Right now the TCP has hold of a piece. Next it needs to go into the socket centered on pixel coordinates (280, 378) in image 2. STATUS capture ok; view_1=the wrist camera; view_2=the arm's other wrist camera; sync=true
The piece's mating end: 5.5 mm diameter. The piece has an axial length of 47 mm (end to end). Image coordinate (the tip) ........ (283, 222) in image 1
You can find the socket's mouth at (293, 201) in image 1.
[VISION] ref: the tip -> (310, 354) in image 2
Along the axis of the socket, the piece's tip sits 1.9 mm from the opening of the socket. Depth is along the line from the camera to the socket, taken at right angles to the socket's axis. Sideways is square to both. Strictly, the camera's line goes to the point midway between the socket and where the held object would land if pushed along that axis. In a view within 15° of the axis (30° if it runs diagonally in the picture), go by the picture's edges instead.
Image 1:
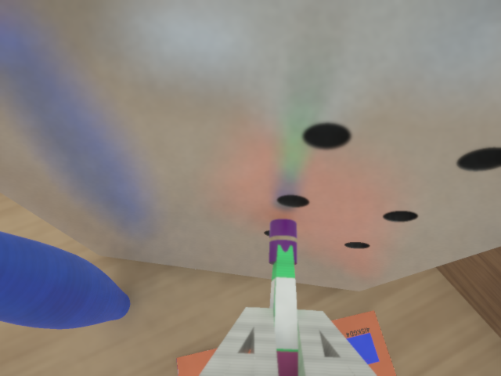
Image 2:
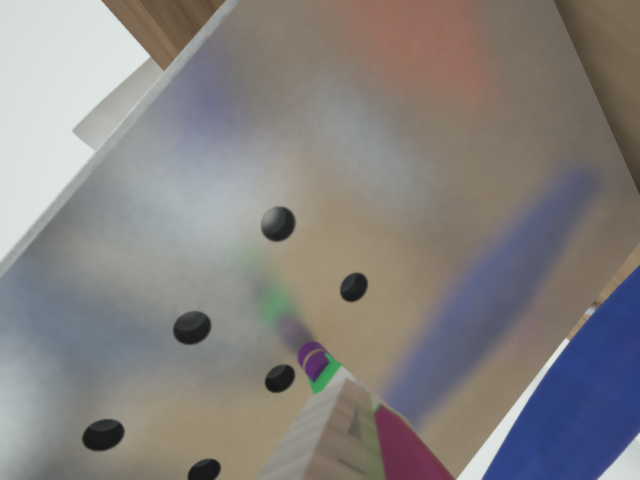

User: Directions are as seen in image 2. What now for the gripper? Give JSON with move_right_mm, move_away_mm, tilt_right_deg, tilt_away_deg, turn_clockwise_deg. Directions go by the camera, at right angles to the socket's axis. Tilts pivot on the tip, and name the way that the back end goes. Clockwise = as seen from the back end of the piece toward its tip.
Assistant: {"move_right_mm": -7.1, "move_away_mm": 1.9, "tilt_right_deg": 0, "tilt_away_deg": 5, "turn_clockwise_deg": 0}
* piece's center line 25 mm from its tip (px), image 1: (282, 358)
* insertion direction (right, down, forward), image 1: [0.12, -0.90, 0.41]
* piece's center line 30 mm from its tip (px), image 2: (399, 467)
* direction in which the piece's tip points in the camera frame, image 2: [-0.38, -0.21, 0.90]
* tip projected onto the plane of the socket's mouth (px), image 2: (306, 349)
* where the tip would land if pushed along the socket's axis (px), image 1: (283, 214)
